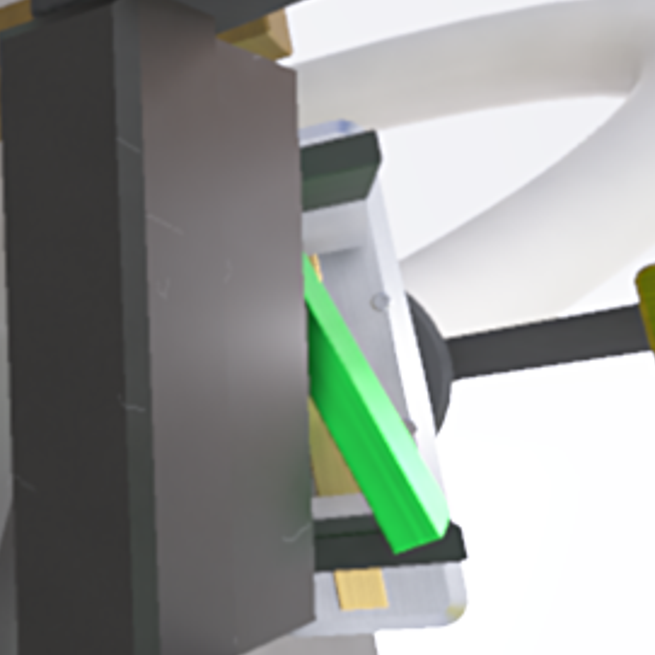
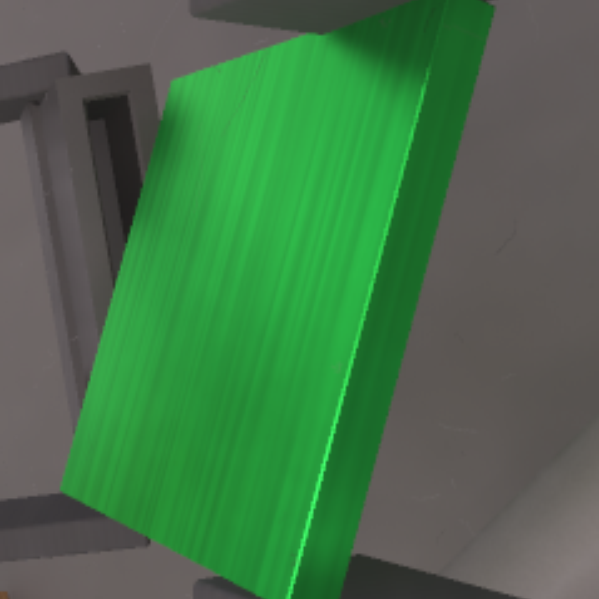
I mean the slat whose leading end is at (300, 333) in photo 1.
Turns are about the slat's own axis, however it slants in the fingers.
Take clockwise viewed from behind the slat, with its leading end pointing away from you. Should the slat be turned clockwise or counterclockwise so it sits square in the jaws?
Counterclockwise
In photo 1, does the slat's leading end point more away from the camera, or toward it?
Toward
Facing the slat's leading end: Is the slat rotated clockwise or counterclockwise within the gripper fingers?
Counterclockwise
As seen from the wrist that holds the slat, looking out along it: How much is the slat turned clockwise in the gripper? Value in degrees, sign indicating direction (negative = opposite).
16
